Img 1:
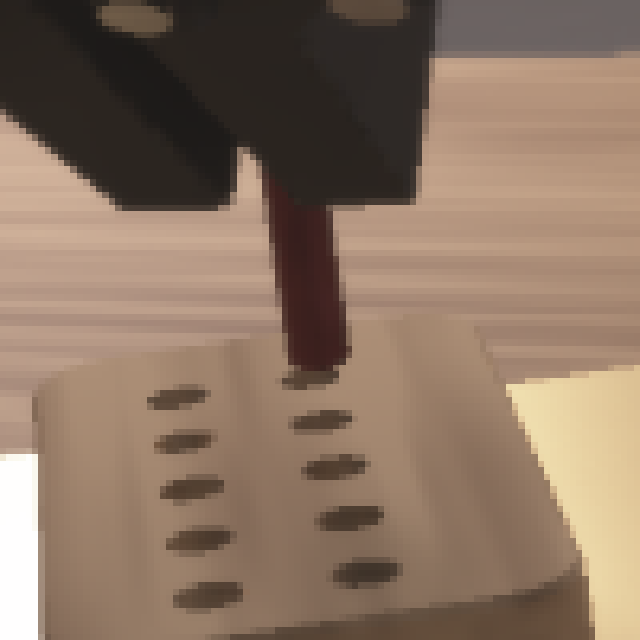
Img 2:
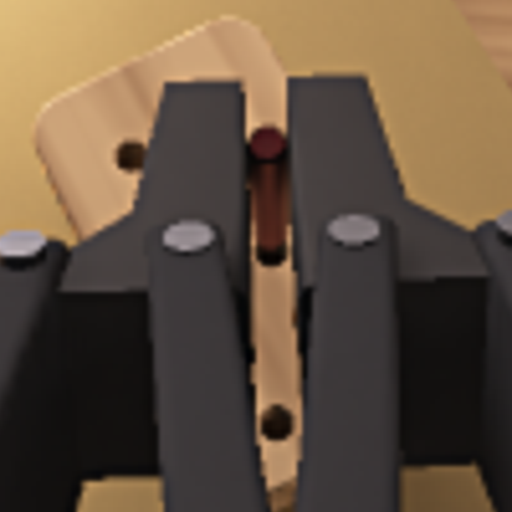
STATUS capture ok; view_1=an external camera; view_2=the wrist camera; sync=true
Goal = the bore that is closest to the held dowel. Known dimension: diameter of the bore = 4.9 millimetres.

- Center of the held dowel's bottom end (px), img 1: [320, 364]
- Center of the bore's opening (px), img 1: [335, 467]
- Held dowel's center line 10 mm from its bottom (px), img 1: [301, 231]
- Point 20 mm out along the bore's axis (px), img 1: [297, 203]
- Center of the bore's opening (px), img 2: [271, 250]
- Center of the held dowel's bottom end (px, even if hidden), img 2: [271, 232]
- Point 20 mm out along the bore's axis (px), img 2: [269, 200]
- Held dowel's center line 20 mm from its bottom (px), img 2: [268, 177]
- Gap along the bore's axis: 7.9 mm
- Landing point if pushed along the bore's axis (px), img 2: [271, 250]
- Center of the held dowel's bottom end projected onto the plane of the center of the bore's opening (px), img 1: [335, 468]
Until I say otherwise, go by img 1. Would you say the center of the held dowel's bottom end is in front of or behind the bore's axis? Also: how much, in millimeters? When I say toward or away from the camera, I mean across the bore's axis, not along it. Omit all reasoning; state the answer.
0.0 mm
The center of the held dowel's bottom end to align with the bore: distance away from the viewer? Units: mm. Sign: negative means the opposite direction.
0.0
